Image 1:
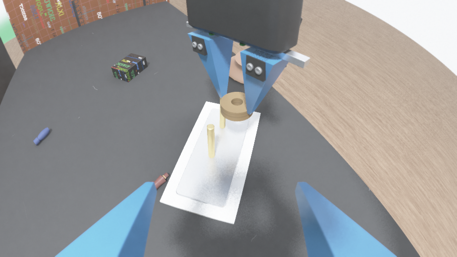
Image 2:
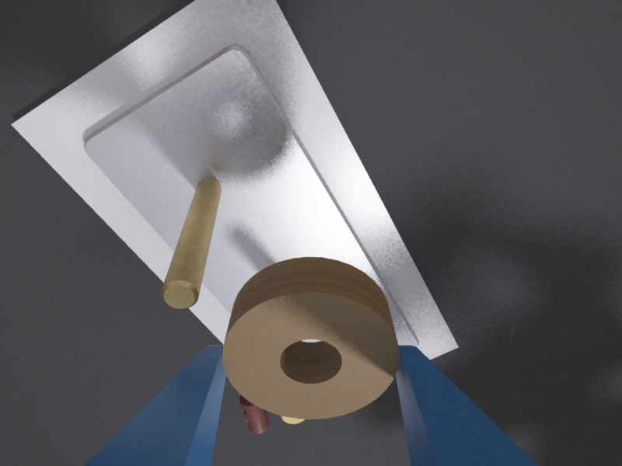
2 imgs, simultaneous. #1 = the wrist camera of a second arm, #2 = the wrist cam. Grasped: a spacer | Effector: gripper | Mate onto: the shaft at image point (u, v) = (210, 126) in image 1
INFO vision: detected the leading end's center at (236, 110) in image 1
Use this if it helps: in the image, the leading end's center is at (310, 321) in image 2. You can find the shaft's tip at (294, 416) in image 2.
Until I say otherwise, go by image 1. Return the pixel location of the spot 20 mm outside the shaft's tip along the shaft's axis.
(210, 112)
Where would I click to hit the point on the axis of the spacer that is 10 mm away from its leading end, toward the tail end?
(237, 103)
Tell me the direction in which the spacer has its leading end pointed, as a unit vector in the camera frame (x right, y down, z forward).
[0.02, 0.69, 0.72]
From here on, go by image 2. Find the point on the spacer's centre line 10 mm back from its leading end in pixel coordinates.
(310, 355)
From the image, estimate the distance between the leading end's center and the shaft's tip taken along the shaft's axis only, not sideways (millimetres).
1.7 mm
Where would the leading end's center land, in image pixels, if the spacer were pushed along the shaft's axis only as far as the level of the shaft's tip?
(310, 316)
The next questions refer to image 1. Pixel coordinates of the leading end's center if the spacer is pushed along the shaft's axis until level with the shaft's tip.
(236, 111)
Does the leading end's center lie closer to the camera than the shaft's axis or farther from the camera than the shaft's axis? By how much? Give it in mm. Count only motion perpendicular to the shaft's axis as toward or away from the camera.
farther, 22.5 mm
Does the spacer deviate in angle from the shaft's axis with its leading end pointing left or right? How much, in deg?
right, 3 degrees
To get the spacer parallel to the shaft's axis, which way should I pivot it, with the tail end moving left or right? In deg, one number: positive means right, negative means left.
3
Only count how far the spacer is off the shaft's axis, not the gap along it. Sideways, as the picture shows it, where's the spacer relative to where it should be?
Too far right
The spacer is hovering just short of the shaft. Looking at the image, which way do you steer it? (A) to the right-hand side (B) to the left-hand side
B
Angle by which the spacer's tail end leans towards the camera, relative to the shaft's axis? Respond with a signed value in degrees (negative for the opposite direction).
-4
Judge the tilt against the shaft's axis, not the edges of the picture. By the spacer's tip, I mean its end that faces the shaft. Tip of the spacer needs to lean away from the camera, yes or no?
Yes
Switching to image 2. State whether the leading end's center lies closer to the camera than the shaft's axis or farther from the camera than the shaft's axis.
closer
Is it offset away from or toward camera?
Toward
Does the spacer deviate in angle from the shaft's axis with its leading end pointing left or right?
right
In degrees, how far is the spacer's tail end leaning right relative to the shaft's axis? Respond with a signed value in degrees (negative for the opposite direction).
-5
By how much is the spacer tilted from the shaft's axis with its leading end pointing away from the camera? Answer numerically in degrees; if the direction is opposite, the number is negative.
1
